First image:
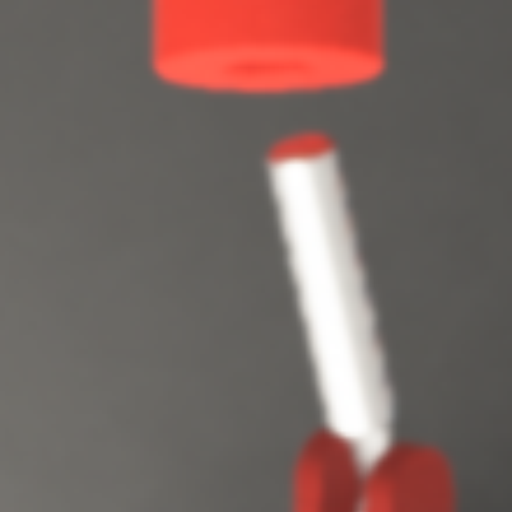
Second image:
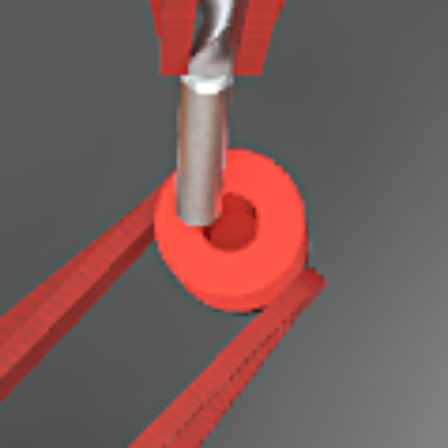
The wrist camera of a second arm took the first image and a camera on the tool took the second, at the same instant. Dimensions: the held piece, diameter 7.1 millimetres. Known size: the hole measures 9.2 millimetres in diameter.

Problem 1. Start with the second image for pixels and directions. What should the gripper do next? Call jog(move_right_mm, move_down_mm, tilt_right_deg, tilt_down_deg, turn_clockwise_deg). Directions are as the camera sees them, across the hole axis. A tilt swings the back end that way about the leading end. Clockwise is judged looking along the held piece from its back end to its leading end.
jog(4.1, 0.0, -8, 27, 0)
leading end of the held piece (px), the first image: [300, 145]
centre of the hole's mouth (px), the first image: [269, 70]
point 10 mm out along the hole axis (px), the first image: [271, 165]
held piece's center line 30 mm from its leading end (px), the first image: [360, 410]
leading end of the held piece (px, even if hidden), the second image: [197, 210]
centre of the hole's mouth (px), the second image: [228, 220]
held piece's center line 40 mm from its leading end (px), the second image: [210, 25]
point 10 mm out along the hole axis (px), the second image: [223, 208]
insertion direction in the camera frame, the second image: [0.15, 0.26, 0.95]
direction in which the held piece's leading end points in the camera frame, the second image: [-0.01, 0.67, 0.74]
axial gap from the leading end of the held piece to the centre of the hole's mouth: 8 mm
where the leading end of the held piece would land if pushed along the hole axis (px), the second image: [203, 220]
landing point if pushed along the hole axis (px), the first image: [298, 65]

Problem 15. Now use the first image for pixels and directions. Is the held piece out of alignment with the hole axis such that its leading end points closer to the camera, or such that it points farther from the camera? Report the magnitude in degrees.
closer, 25.6°

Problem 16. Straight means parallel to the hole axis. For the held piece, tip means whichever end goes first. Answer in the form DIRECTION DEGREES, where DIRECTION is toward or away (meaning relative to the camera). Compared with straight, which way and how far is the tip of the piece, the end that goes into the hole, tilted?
toward 25.6
